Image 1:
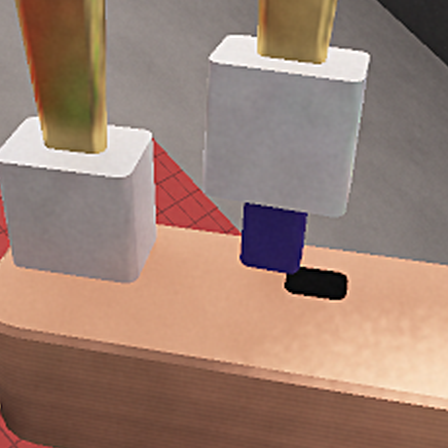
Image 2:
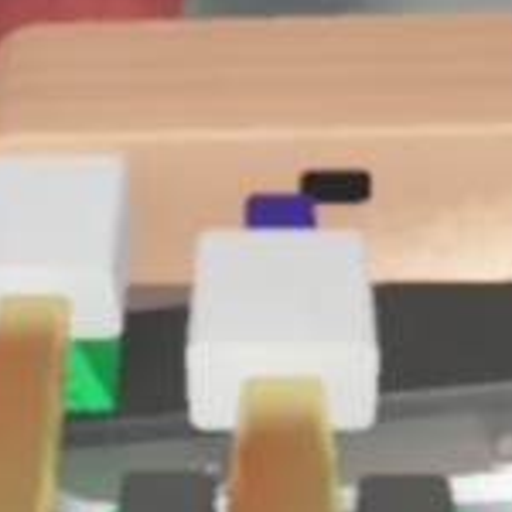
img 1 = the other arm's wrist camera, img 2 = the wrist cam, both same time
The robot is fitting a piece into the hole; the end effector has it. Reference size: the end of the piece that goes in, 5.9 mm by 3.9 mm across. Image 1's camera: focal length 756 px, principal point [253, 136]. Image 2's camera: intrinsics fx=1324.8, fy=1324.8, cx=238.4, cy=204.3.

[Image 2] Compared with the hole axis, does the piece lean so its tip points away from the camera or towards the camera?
away

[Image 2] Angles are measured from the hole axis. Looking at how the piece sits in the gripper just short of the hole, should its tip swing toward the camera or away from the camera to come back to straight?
Its tip should swing 8° toward the camera.

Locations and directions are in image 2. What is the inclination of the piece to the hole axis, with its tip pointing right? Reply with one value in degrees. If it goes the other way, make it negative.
-1

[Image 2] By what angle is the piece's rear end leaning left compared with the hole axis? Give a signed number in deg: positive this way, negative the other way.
-1

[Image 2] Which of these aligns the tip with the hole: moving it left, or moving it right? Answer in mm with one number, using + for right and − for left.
4.7

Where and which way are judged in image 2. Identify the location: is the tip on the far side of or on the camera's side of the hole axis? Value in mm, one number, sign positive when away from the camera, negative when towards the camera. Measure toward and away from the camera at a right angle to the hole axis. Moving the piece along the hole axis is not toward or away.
0.4

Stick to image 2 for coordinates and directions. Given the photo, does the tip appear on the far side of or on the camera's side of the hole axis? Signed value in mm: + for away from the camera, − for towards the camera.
0.4
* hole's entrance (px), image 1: [316, 282]
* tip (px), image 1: [270, 260]
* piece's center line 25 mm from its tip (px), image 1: [295, 13]
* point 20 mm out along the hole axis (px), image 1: [334, 109]
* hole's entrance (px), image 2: [335, 186]
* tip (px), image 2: [280, 210]
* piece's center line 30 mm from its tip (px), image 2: [283, 481]
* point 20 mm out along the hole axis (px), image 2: [341, 371]
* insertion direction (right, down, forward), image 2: [0.03, -0.69, 0.72]
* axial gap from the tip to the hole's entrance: 2.4 mm
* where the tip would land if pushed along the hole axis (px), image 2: [280, 190]
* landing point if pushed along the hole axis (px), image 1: [269, 278]
